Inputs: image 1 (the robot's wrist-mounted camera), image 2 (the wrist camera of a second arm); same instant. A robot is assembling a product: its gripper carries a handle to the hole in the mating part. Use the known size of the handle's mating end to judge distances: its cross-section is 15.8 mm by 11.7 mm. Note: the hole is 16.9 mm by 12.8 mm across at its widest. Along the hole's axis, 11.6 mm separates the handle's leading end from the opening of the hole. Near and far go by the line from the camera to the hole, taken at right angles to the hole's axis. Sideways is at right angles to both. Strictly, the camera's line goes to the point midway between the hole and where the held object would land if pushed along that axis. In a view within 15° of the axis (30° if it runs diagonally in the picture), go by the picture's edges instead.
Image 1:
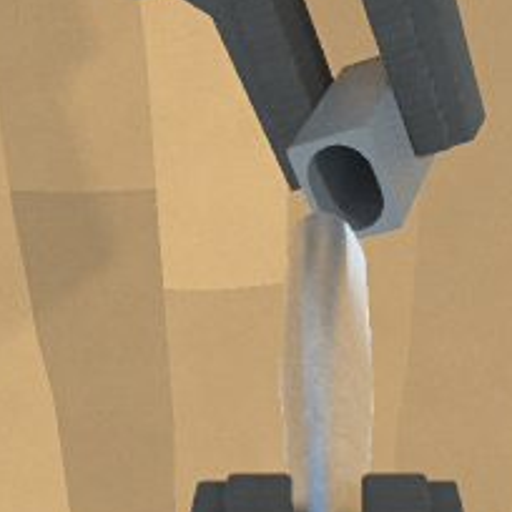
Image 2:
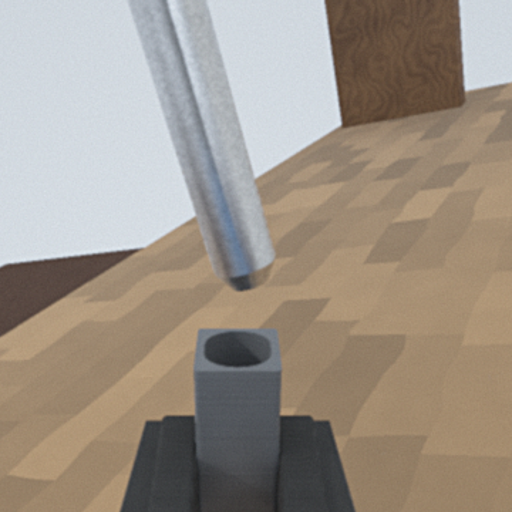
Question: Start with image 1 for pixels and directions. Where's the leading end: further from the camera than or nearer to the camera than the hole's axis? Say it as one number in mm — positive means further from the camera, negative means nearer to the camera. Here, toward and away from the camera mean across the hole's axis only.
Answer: 5
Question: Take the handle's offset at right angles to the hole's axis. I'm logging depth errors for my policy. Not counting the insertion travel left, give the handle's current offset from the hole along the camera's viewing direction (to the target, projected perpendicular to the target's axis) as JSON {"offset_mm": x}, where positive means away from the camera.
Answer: {"offset_mm": 5}
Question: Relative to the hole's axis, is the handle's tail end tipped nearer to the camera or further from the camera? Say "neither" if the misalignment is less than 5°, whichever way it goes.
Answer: Nearer
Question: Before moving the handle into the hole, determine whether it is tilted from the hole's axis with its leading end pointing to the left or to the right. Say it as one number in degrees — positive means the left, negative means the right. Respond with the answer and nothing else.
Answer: 11
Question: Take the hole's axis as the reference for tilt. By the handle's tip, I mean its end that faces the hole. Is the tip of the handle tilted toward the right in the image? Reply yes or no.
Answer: no
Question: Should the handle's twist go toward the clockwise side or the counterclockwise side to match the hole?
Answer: clockwise
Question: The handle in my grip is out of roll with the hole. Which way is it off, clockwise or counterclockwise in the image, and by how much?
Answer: Counterclockwise, by 5°.
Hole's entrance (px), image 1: (345,188)
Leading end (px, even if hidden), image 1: (326,244)
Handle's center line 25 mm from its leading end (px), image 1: (326,307)
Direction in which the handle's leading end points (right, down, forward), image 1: [0.00, -0.58, 0.82]
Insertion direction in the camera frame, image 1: [0.26, -0.64, 0.72]
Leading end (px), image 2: (249,281)
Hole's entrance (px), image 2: (237,348)
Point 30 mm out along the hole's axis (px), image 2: (237,185)
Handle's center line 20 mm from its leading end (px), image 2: (218,174)
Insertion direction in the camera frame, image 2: [0.00, 0.86, 0.52]
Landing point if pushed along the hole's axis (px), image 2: (249,338)
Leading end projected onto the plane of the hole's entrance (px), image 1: (343,214)
